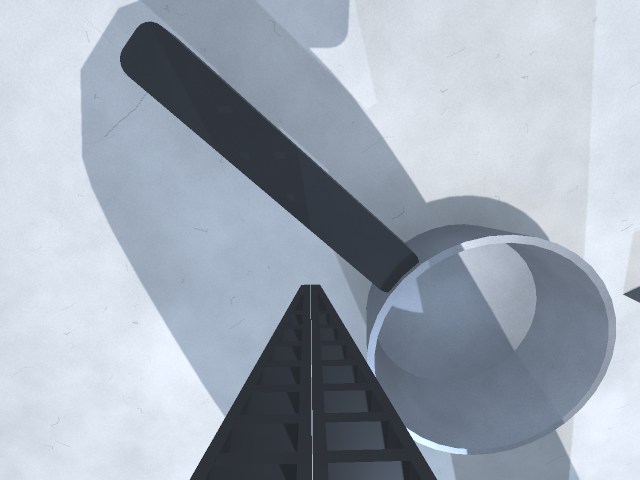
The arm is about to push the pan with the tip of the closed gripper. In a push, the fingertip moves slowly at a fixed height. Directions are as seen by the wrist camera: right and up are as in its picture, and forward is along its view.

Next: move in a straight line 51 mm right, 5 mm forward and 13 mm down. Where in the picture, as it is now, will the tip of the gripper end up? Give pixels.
(421, 318)

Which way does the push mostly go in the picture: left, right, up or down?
right

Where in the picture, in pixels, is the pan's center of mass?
(449, 309)

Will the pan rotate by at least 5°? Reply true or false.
false

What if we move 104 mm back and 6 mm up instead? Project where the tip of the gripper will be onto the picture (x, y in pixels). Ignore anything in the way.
(294, 350)

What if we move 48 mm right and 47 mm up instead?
(417, 188)

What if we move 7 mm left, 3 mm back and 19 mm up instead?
(295, 250)
